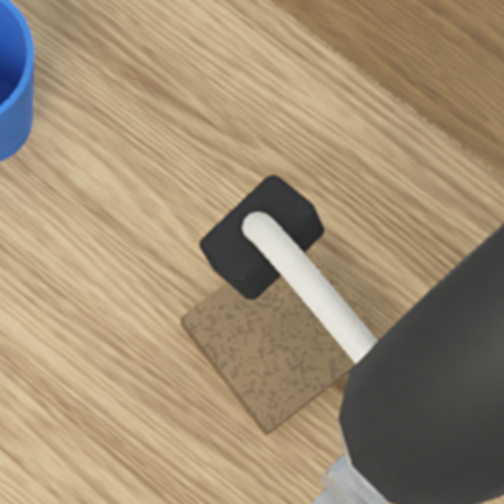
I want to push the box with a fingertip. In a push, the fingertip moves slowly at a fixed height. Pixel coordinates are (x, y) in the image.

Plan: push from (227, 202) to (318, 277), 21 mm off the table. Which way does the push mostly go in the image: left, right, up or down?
right

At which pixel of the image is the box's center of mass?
(280, 333)

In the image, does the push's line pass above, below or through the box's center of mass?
Above it

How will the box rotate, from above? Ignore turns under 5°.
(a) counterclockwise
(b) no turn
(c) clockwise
c
